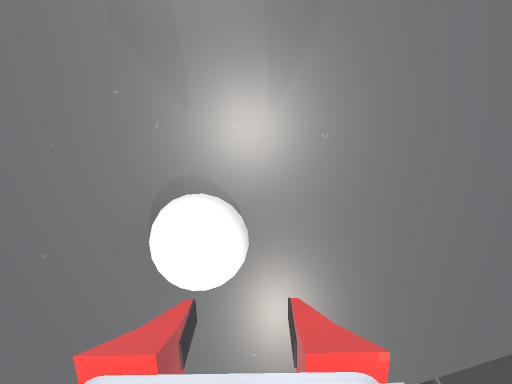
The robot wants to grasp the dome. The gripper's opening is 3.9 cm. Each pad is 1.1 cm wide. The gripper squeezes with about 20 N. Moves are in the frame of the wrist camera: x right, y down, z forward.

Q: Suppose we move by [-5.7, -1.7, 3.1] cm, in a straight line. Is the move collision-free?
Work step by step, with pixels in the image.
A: Path of the gripper's tip: [242, 309] to [135, 254]
Height above the table: 8.6 cm to 5.1 cm
Nothing is in the way.
Answer: Yes

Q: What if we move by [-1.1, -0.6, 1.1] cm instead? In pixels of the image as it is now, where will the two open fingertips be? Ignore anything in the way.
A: [176, 287] and [260, 286]

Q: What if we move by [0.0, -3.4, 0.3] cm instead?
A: [197, 229] and [287, 227]
